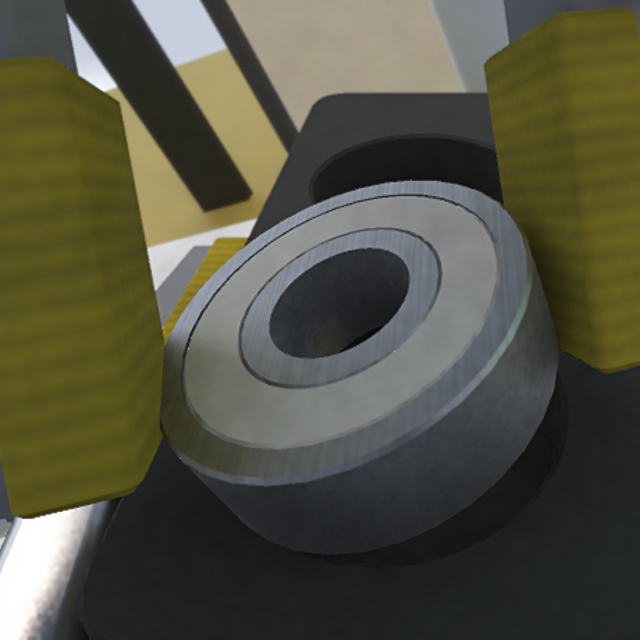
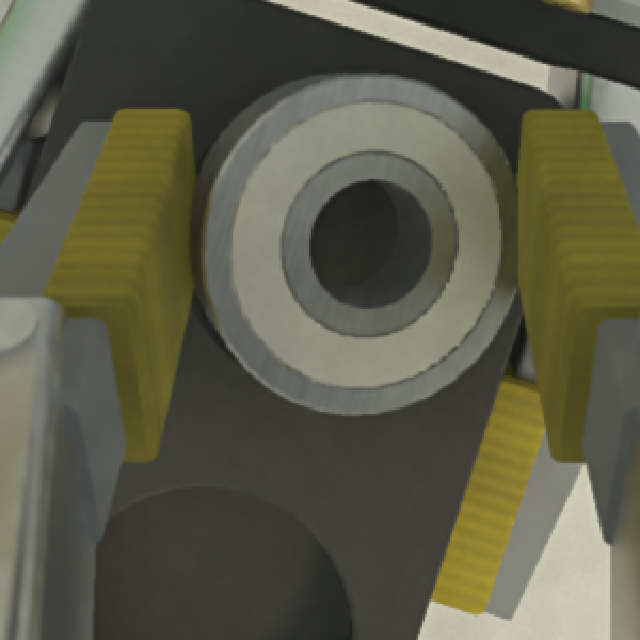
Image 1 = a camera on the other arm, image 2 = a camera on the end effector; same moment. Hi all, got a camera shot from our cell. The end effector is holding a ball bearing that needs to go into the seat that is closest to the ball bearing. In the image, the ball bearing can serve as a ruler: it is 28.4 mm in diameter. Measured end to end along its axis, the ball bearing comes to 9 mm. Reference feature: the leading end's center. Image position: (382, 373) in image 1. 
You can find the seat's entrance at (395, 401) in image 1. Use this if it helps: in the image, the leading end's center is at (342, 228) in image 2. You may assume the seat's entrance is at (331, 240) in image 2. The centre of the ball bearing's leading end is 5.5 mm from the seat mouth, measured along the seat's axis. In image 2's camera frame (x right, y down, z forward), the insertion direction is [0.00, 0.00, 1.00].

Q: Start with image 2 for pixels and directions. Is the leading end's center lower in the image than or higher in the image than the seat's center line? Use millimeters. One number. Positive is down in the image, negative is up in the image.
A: -2.0
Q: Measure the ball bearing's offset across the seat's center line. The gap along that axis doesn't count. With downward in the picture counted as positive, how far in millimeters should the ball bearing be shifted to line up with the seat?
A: +2.0 mm
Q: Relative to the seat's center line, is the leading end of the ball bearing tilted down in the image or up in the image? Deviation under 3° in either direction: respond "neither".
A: neither
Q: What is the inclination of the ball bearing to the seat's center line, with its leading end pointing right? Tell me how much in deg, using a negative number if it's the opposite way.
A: -18
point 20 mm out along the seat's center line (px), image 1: (379, 202)
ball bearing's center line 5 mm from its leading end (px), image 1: (358, 332)
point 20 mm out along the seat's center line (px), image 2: (322, 284)
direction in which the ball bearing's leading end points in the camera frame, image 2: [-0.30, 0.00, 0.95]
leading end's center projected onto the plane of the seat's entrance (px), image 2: (343, 219)
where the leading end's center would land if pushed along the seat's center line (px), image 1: (387, 421)
